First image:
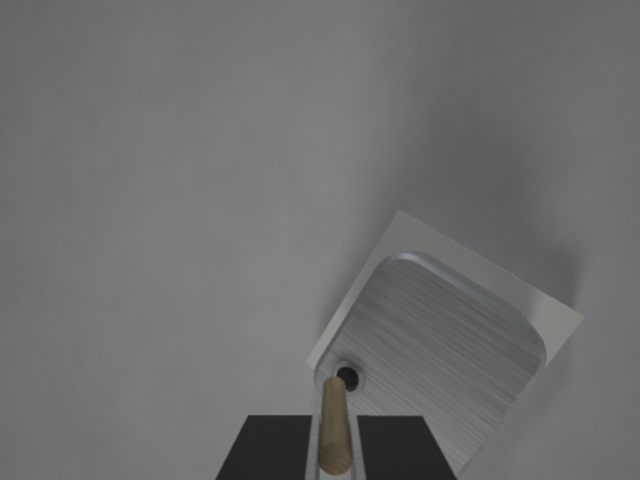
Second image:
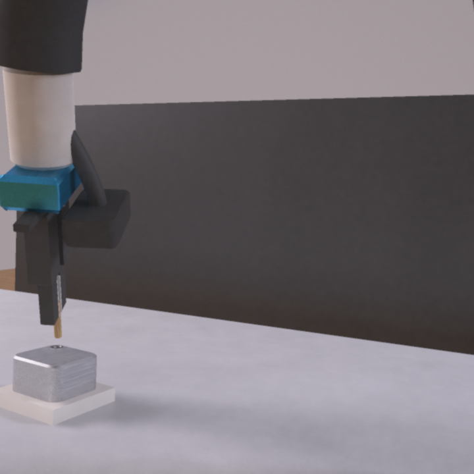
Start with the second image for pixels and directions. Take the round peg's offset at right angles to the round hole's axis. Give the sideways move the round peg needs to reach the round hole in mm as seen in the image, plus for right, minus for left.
-0.9 mm
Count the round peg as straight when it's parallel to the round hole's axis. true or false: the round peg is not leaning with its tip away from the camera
false
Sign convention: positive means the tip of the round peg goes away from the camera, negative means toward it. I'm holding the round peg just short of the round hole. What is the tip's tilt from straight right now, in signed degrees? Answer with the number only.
20
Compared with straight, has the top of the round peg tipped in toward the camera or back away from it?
It has tipped 20 degrees in toward the camera.
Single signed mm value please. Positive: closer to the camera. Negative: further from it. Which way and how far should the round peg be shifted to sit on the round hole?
0.7
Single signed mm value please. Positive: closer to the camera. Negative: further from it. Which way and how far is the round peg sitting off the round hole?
-0.7
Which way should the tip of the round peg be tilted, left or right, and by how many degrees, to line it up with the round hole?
Left, 4 degrees
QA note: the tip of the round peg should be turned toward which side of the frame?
Left
